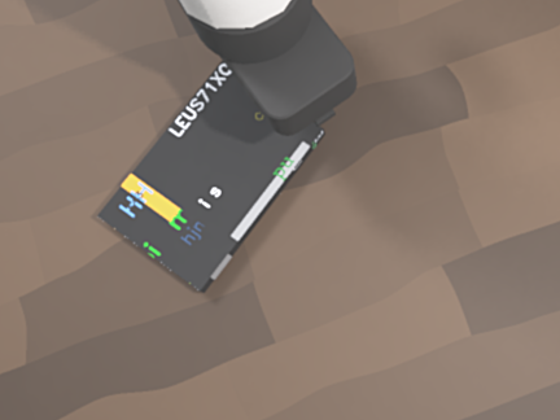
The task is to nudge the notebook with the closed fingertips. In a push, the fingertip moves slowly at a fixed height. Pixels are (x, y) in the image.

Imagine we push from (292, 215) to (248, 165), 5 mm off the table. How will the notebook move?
It slides, and turns counterclockwise by about 20° (seen from above).
